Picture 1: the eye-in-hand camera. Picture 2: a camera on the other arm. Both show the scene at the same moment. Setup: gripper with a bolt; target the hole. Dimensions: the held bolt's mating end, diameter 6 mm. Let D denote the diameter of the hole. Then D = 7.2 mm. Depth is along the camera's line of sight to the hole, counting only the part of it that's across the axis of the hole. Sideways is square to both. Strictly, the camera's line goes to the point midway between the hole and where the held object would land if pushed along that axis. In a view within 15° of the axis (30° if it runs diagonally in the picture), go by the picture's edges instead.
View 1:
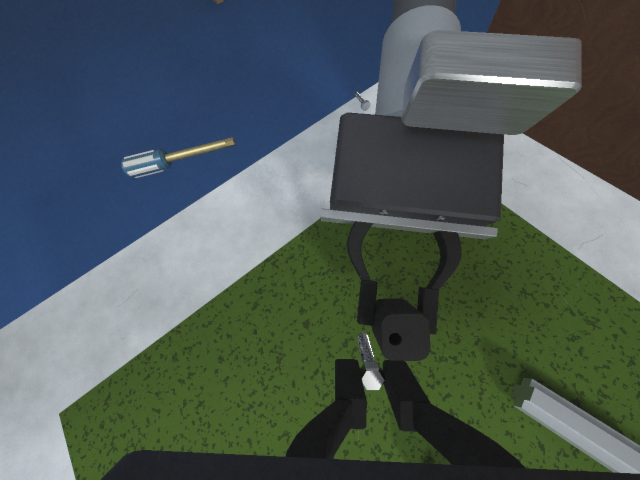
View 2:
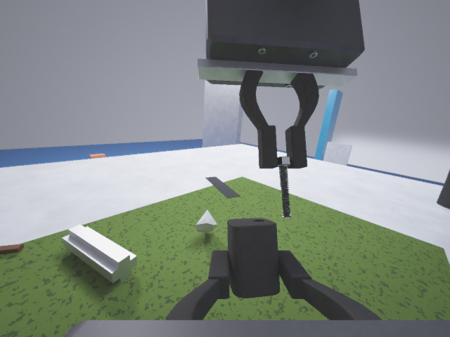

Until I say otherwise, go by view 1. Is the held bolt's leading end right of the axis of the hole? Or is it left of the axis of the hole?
left

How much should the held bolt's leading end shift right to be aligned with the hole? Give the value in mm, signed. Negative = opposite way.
16

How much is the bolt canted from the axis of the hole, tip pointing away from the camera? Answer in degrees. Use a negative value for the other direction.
-3

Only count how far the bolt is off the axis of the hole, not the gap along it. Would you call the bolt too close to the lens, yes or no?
Yes

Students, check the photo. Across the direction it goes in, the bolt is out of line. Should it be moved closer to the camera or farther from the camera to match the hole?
Farther
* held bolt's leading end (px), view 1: (362, 337)
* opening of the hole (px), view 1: (395, 339)
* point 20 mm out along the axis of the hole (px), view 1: (405, 354)
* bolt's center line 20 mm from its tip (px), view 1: (366, 355)
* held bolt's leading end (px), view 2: (287, 217)
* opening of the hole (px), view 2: (258, 220)
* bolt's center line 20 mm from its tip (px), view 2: (284, 186)
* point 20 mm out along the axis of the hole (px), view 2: (257, 189)
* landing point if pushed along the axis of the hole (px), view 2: (287, 219)
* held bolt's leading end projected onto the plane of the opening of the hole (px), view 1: (362, 336)

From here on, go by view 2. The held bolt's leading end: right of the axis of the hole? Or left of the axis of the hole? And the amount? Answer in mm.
18 mm right

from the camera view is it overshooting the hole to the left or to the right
to the right
